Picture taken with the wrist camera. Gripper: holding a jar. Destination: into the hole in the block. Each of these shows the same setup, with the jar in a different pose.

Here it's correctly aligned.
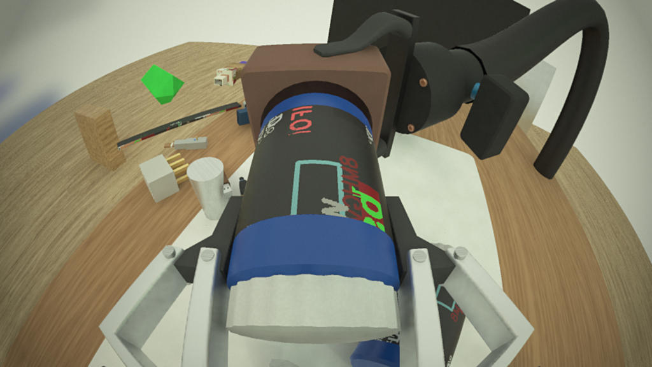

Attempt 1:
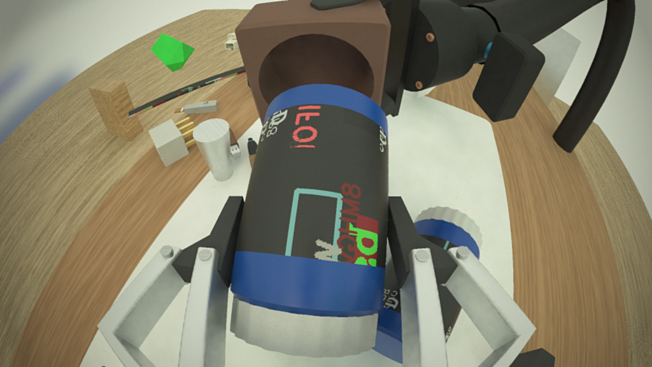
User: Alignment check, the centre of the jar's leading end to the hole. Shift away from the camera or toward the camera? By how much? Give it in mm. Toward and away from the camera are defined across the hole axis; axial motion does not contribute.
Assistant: Toward, 4.8 mm
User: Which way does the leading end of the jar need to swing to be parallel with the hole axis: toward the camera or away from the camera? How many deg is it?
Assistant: Away, 11°
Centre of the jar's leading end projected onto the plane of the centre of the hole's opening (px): (328, 94)

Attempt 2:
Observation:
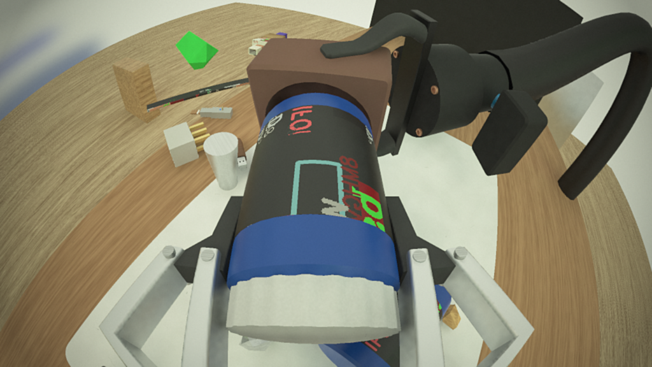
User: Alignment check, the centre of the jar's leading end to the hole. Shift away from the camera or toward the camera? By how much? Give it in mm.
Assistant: Away, 3.3 mm
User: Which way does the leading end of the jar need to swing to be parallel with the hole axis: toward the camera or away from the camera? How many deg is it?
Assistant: Toward, 9°
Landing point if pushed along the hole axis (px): (320, 124)

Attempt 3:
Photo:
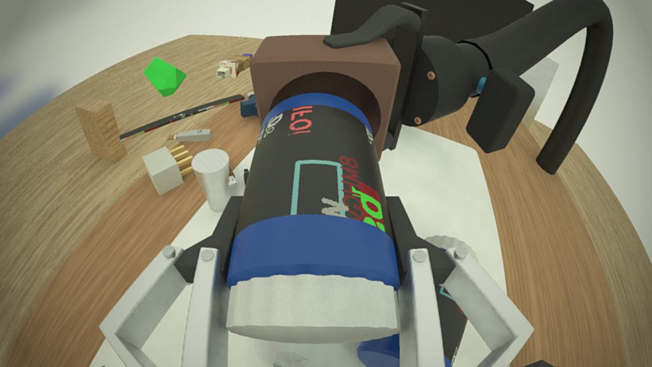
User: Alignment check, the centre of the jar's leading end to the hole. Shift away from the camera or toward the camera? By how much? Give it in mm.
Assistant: Toward, 3.5 mm
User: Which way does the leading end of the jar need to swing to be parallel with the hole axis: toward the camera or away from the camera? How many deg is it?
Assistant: Toward, 2°
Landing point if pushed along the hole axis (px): (316, 127)

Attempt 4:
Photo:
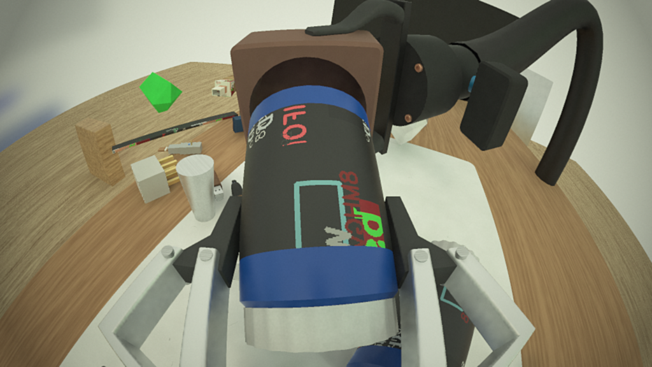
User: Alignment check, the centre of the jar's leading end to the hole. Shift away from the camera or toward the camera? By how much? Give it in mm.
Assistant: Toward, 2.2 mm
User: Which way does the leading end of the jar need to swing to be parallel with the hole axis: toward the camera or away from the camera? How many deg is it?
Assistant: Away, 18°
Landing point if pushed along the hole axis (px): (309, 117)

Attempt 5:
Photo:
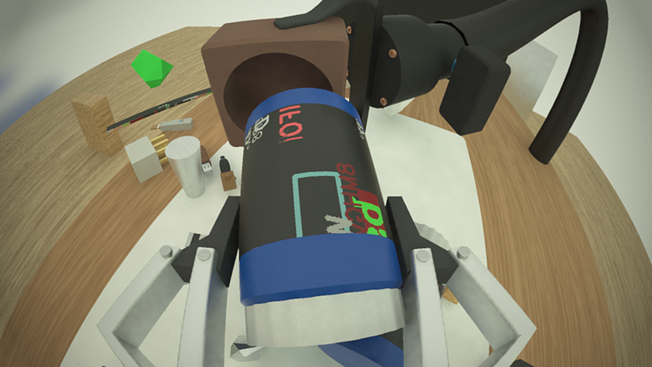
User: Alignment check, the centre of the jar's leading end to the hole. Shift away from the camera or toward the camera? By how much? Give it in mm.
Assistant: Toward, 2.9 mm
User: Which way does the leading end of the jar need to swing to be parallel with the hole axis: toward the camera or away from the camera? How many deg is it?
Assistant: Away, 3°
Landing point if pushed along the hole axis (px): (305, 112)

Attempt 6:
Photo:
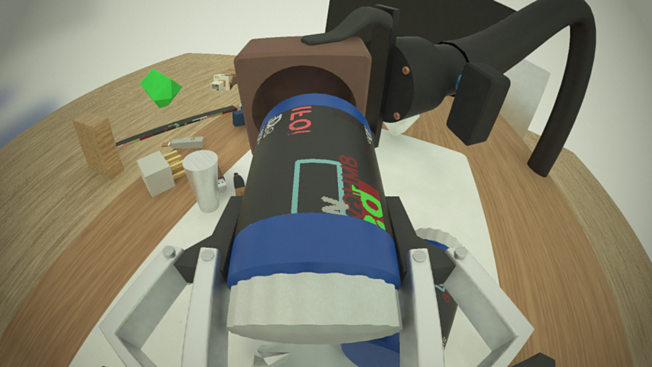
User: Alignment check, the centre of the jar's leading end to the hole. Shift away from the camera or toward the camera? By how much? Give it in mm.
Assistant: Toward, 2.7 mm
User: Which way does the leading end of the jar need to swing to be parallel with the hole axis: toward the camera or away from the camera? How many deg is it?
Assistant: Away, 2°
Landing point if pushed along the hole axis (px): (315, 119)

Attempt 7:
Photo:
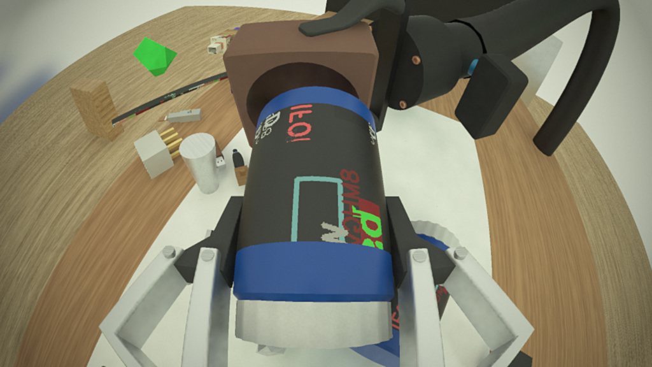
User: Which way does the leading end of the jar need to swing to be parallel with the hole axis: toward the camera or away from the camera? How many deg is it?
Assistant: Away, 2°
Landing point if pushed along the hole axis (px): (316, 110)
